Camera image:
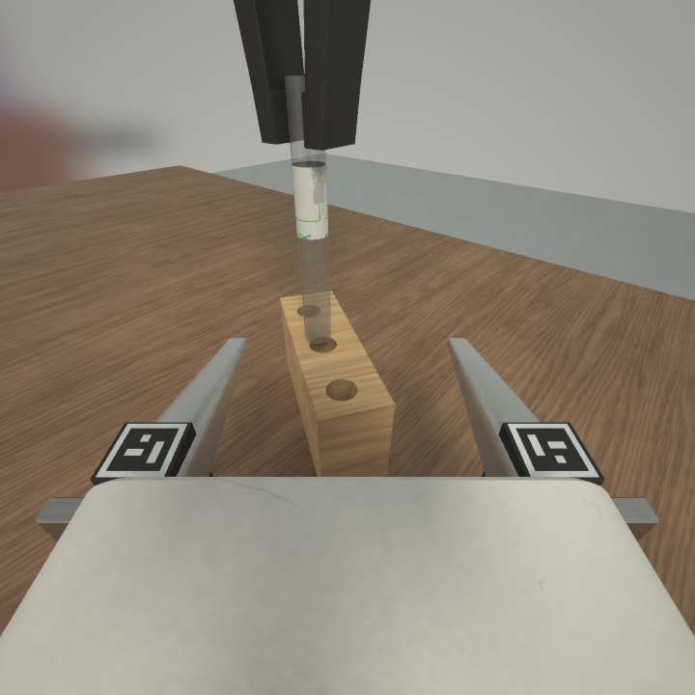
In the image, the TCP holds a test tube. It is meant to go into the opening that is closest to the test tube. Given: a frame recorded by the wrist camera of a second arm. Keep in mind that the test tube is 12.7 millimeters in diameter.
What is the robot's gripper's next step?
Shift the test tube 2.1 mm right and 3.3 mm to the near side. Then slide it straight in.
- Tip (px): [318, 338]
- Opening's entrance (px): [322, 344]
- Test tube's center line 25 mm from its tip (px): [316, 293]
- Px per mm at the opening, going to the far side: 1.2
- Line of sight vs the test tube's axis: 55°
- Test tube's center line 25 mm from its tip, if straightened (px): [316, 293]
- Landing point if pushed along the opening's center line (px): [318, 340]
